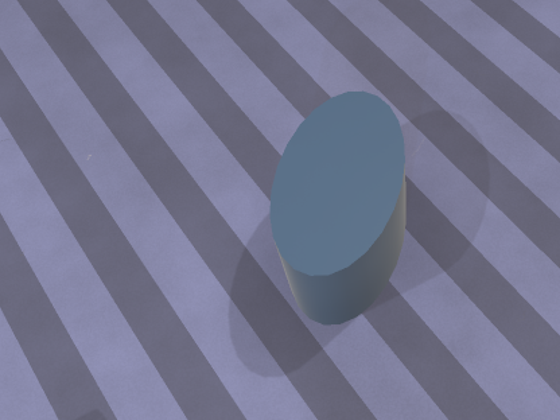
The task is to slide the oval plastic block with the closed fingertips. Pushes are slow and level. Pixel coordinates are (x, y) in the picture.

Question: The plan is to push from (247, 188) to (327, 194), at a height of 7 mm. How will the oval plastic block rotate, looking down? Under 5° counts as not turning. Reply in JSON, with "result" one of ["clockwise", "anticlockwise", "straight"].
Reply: {"result": "clockwise"}
